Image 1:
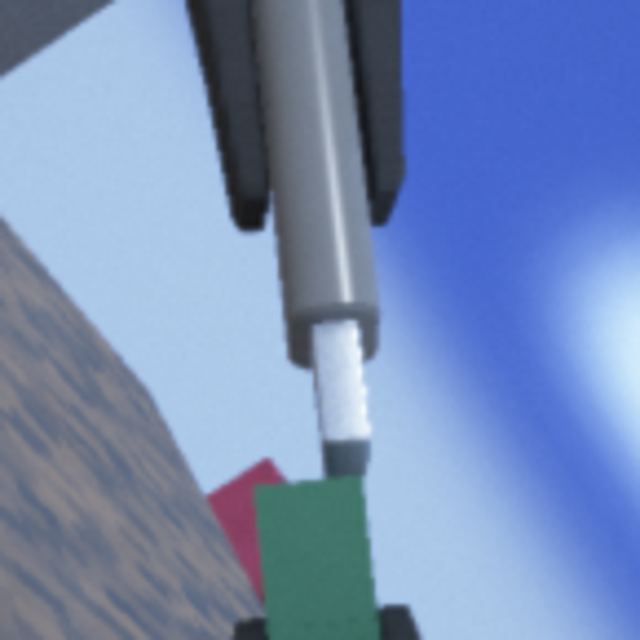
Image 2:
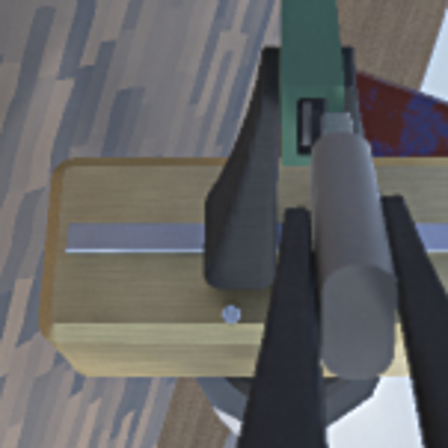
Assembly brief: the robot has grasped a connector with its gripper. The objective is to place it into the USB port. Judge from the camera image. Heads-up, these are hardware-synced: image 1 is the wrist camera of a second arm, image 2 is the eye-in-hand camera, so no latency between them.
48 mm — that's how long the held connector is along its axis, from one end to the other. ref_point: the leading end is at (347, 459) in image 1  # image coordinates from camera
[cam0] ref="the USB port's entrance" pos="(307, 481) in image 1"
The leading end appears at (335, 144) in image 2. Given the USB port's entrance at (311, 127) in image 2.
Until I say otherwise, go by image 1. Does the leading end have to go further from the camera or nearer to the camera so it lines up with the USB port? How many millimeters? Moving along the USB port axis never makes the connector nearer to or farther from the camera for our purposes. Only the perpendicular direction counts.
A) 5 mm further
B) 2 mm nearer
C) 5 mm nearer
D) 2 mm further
D
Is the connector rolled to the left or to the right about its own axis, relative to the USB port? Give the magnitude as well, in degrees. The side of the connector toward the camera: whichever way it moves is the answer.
1° right
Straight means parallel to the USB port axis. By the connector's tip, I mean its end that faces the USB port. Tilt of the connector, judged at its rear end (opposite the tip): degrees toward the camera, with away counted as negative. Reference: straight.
-15°
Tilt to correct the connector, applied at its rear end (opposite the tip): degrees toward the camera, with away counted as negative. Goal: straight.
15°
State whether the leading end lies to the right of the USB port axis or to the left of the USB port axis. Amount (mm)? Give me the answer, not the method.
4 mm right
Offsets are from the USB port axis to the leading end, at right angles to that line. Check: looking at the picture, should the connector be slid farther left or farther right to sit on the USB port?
Farther left
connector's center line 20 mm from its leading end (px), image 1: (325, 266)
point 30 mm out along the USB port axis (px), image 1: (275, 175)
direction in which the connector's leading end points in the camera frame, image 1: [0.08, 0.94, -0.32]
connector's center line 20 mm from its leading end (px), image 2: (343, 206)
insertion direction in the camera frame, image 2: [0.00, -0.61, 0.79]
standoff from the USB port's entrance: 2 mm
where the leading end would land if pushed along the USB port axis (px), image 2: (335, 137)
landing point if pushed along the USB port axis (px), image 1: (348, 476)
